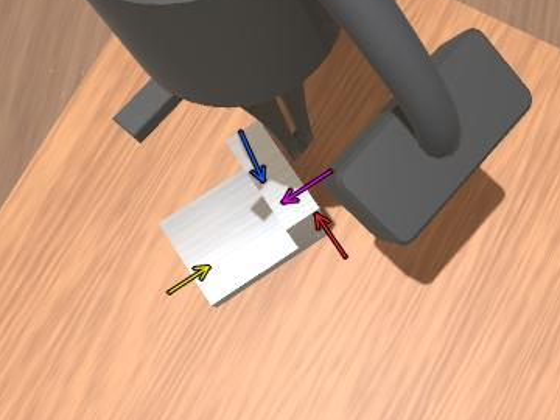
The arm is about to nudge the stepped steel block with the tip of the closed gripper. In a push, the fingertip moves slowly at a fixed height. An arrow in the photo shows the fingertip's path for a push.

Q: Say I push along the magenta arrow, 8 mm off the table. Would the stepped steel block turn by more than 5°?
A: No
